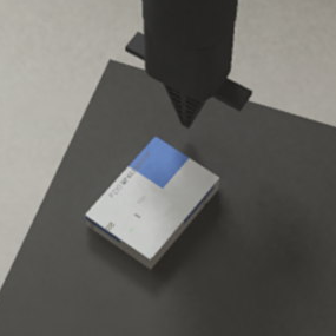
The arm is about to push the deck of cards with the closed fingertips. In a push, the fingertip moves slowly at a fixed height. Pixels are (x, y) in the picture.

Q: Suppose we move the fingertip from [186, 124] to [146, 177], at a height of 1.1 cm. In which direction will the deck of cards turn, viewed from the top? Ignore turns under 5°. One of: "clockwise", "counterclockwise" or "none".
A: counterclockwise
